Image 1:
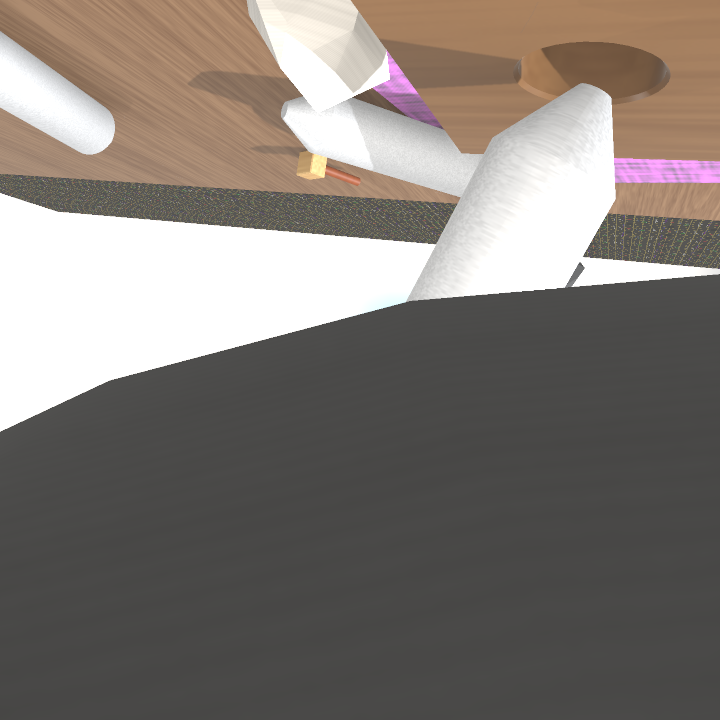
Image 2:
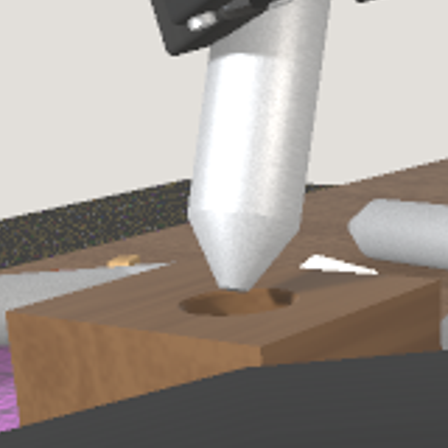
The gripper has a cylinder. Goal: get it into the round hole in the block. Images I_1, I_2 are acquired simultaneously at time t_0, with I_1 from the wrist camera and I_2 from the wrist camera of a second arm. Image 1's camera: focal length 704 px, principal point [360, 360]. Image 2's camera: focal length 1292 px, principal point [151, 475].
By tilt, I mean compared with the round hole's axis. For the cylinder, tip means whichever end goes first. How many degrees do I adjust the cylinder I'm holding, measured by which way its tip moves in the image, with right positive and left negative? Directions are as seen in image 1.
-21.2°
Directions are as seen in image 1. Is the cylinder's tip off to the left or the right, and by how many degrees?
The right, 21.2°
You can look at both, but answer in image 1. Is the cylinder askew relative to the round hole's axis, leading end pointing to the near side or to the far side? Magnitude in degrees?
near side, 5.9°
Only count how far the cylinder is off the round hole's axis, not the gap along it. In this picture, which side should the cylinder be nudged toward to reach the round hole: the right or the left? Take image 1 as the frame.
It should be nudged toward the left.
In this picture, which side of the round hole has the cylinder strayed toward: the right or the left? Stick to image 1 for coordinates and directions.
It has strayed toward the right.
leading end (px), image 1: [595, 92]
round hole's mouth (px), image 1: [589, 76]
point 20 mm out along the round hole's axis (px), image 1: [571, 198]
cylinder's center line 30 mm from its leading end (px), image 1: [503, 257]
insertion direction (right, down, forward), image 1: [0.15, -0.99, -0.01]
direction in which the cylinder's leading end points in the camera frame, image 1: [0.45, -0.87, -0.19]
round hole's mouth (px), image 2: [238, 301]
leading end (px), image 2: [233, 289]
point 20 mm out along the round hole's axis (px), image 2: [231, 201]
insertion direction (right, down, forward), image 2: [0.09, 0.94, 0.34]
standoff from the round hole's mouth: 2.6 mm
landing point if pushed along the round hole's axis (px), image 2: [234, 302]
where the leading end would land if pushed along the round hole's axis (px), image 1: [597, 76]
